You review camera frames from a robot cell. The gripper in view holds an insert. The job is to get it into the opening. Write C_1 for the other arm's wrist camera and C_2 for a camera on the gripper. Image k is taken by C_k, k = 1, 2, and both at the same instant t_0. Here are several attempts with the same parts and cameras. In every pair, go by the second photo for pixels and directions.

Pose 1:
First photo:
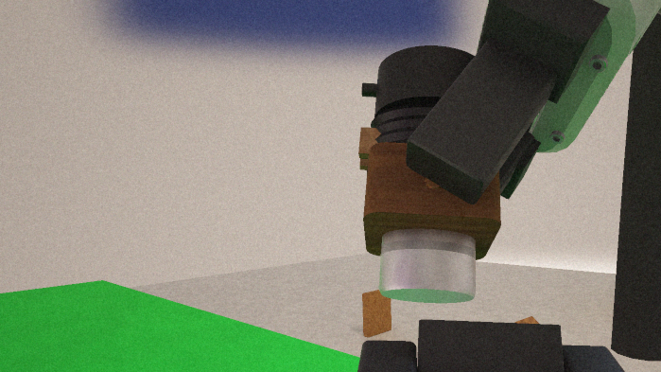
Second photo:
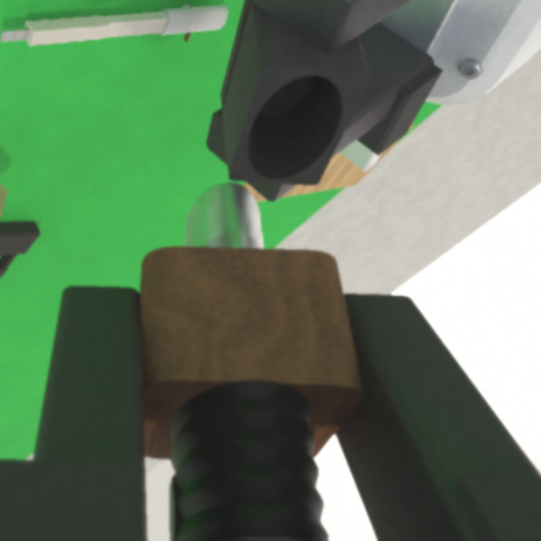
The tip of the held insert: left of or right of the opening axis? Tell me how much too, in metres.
0.0145 m left
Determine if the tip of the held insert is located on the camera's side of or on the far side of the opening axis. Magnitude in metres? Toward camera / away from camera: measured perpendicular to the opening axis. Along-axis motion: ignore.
0.0092 m to the far side
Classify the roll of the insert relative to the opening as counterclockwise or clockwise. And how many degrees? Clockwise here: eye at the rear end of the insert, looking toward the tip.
3° counterclockwise
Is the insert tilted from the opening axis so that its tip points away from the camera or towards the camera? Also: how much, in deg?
0°
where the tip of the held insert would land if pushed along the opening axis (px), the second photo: (216, 173)

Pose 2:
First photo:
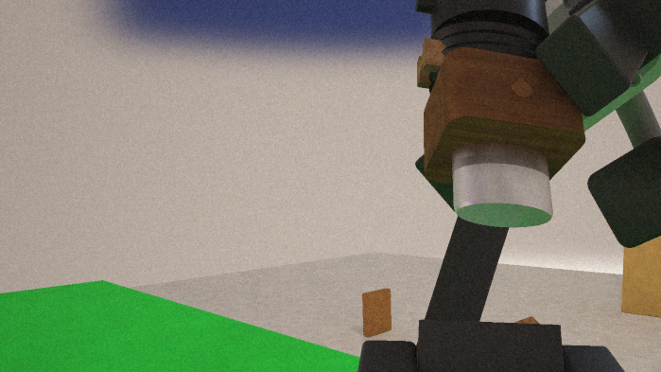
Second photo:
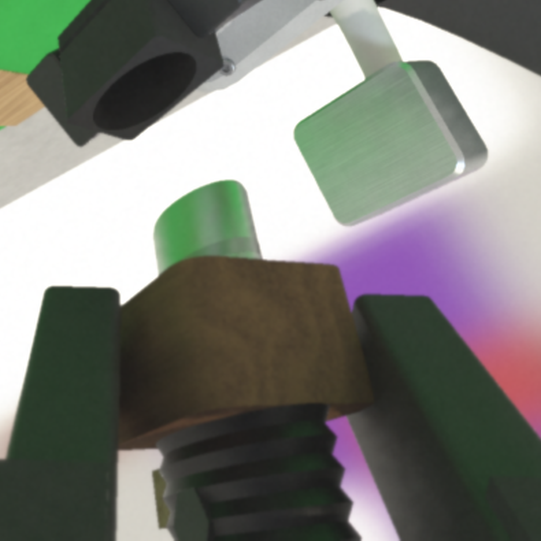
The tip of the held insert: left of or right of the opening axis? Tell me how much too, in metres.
0.0055 m right
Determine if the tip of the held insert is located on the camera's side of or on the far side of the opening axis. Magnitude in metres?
0.0014 m to the camera's side
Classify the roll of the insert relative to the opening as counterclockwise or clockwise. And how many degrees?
13° counterclockwise
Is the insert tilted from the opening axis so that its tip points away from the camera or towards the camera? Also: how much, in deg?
1° towards
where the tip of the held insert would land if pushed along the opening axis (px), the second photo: (169, 84)

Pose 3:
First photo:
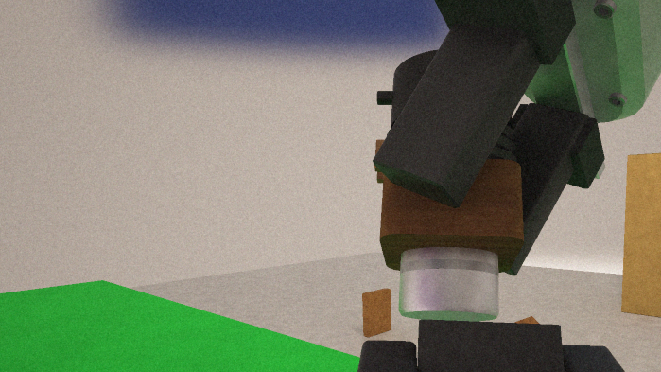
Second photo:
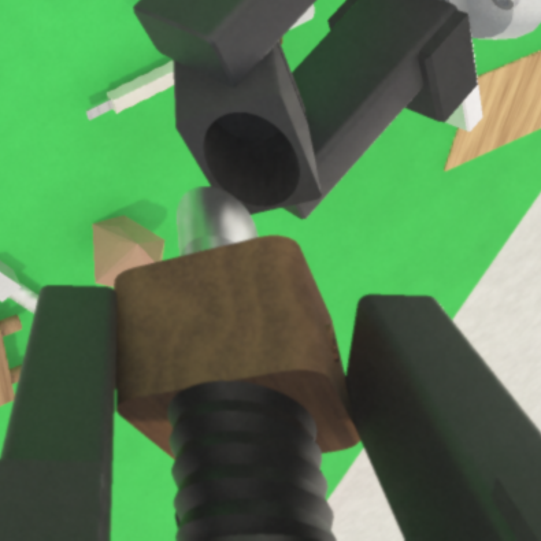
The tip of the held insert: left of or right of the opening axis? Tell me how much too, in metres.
0.0072 m left
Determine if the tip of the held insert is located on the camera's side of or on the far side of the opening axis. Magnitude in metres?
0.0097 m to the far side
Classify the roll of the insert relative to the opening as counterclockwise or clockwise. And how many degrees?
1° clockwise
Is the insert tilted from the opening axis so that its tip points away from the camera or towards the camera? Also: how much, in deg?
1° away
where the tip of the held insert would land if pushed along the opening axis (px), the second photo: (215, 199)

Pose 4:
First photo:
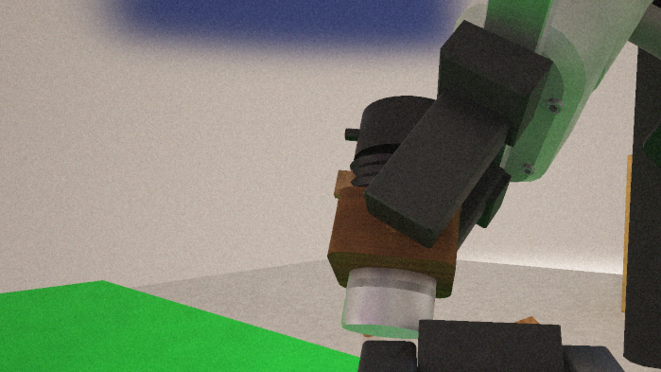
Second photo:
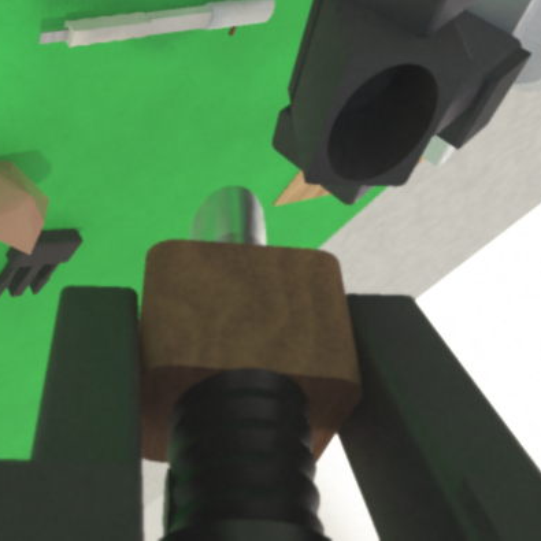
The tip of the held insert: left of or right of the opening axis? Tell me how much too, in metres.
0.0276 m left
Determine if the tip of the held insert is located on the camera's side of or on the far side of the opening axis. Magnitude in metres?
0.0165 m to the far side
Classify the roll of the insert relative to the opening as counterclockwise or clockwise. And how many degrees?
1° clockwise
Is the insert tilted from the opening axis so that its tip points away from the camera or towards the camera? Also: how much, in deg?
5° away
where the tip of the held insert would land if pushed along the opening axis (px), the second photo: (224, 212)
